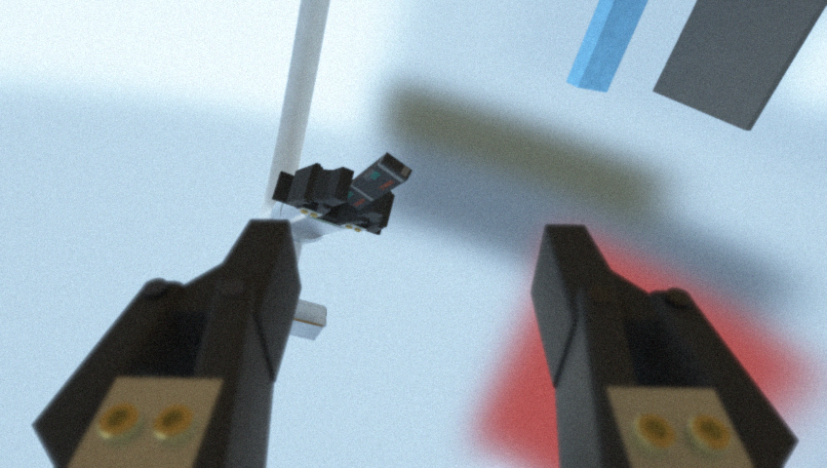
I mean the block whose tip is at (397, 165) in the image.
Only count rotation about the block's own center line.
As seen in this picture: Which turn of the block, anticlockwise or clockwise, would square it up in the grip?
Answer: anticlockwise

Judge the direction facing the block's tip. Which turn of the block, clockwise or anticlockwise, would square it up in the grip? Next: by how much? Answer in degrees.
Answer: anticlockwise, 16 degrees
